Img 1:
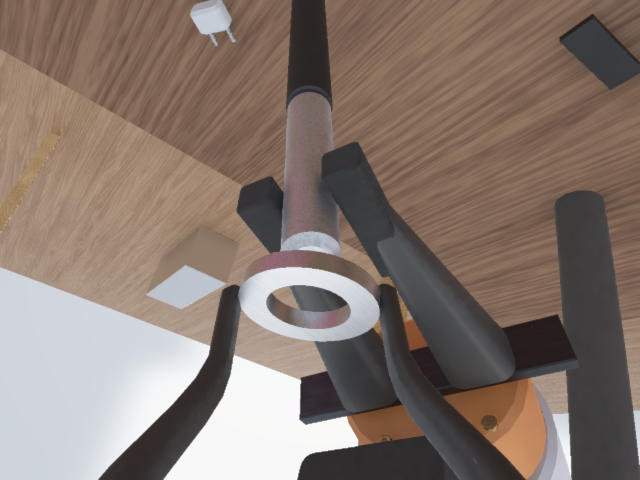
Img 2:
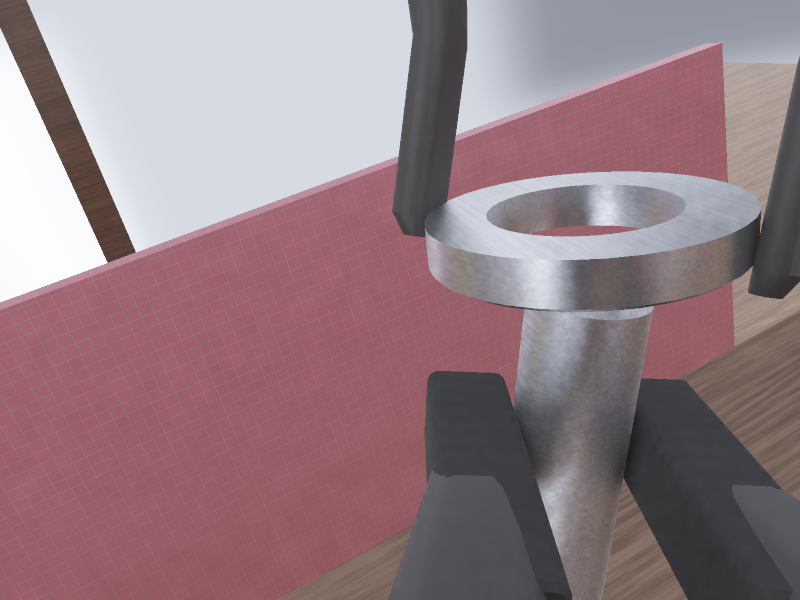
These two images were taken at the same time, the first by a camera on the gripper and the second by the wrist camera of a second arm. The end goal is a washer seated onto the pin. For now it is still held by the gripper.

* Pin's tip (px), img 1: [310, 260]
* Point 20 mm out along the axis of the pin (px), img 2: [622, 62]
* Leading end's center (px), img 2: [583, 252]
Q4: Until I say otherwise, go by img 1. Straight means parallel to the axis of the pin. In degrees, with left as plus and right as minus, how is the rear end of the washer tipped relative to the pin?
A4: +8°
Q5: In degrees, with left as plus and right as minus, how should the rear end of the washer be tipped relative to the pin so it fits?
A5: -8°
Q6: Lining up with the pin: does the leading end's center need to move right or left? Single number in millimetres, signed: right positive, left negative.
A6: 0.0
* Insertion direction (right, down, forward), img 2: [-0.04, 0.94, 0.34]
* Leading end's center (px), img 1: [310, 290]
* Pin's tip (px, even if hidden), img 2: [591, 277]
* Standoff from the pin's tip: 3.8 mm
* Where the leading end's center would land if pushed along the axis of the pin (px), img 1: [310, 276]
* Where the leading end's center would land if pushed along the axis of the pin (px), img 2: [578, 292]
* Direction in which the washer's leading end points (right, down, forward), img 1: [0.11, -0.78, 0.61]
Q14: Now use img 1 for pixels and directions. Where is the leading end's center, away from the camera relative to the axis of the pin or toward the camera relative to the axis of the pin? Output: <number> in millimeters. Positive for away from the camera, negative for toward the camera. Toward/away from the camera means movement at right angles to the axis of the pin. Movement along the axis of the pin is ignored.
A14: 5.1
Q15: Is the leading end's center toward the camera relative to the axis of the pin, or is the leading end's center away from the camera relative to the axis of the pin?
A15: Away
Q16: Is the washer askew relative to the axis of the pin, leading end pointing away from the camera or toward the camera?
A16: Toward
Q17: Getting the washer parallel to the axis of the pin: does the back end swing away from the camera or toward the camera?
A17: Toward
